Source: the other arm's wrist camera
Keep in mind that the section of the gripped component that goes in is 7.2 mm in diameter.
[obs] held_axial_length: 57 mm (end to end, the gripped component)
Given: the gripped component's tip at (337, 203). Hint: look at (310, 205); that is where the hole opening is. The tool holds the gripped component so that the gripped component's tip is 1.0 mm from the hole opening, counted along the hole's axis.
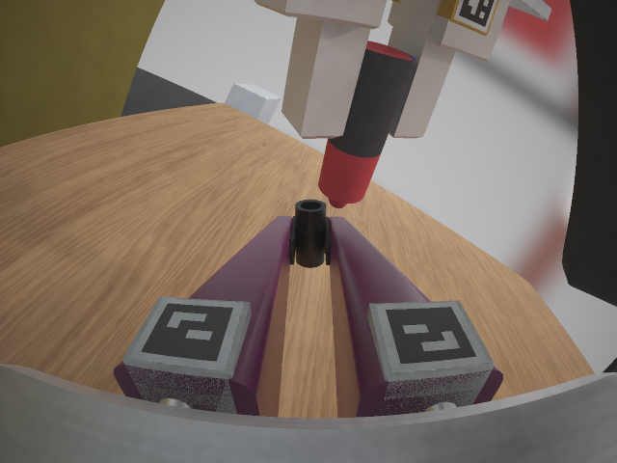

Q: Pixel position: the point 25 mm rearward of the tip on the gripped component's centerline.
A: (354, 143)
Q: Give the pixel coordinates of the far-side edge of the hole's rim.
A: (311, 201)
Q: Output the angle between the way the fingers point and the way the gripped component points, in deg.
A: 0
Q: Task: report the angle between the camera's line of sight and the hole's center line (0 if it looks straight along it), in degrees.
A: 67
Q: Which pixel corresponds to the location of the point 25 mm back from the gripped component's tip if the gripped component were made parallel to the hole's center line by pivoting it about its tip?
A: (340, 135)
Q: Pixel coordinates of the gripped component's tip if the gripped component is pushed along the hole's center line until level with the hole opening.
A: (336, 206)
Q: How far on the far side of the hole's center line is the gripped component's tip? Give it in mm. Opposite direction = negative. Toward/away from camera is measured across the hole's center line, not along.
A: -0.1
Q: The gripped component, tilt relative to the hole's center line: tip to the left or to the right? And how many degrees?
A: 10° left
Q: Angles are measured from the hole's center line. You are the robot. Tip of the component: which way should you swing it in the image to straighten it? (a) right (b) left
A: a
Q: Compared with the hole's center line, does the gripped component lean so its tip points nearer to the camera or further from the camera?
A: Further
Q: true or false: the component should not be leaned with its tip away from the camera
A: true
